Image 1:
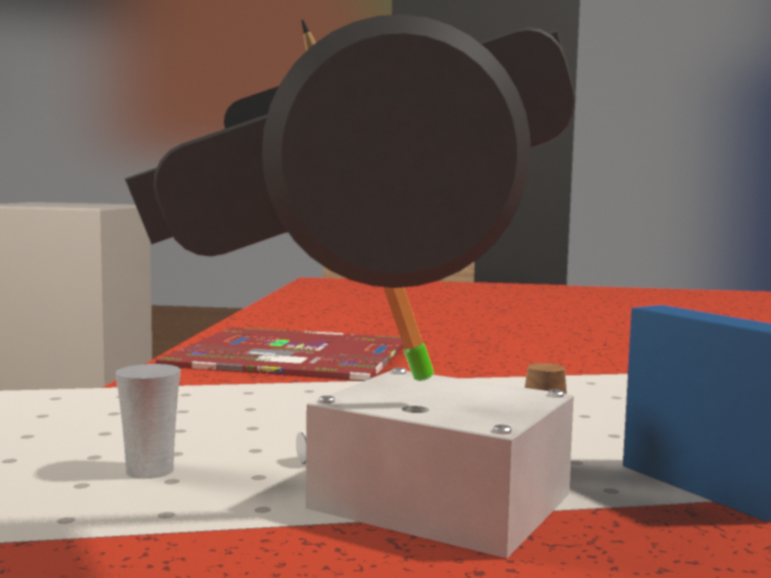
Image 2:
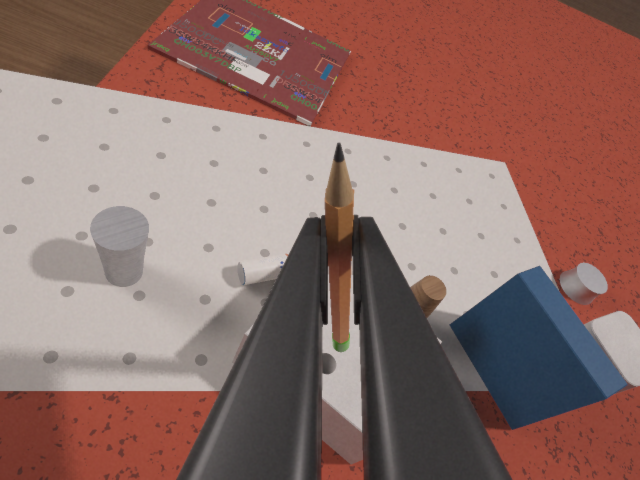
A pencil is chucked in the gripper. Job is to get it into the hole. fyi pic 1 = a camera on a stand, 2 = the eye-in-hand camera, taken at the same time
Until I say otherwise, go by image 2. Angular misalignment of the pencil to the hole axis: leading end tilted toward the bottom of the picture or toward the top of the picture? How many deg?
4° up

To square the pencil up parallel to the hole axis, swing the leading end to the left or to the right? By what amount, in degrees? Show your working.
Leading end at (341, 344)
50 mm back along its center line: (340, 302)
If it were straight, that would be at (386, 296)
The difference has a component of 43.5 px to the left
At about 2.53 px/mm, that's 43.5 / 2.53 = 17.2 mm
Its tail end leans asin(17.2 / 50) = 20° that way, so its leading end points to the right
=> 20° left

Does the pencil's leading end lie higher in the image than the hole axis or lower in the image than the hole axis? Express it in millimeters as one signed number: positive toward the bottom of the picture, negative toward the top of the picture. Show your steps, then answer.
Leading end at (341, 344), hole at (326, 363)
Gap along the axis ≈ 10.4 mm
Pushed straight in, it lands at (333, 352)
Its miss has a component of 12.2 px toward the top of the picture
Scale that way ≈ 2.04 px/mm
Offset = 12.2 / 2.04 = 6.0 mm
=> -6.0
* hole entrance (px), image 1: (415, 409)
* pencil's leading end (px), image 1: (424, 377)
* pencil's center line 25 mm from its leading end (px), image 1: (403, 315)
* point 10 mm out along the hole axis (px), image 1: (416, 382)
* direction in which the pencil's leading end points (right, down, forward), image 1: [0.32, 0.92, 0.23]
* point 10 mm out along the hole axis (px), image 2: (332, 356)
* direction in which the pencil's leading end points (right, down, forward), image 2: [0.04, 0.51, 0.86]
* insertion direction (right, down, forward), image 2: [-0.30, 0.55, 0.78]
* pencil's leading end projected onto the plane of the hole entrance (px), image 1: (423, 405)
